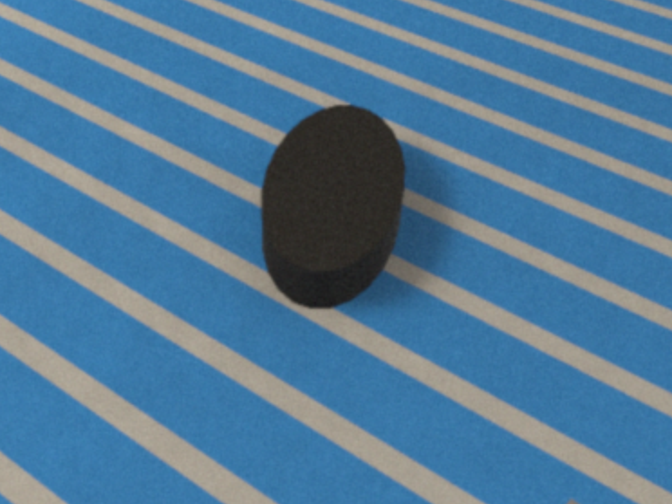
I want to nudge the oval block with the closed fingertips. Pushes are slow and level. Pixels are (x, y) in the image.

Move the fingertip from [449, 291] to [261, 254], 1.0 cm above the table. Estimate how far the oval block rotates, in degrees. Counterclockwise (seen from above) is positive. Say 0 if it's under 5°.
-51
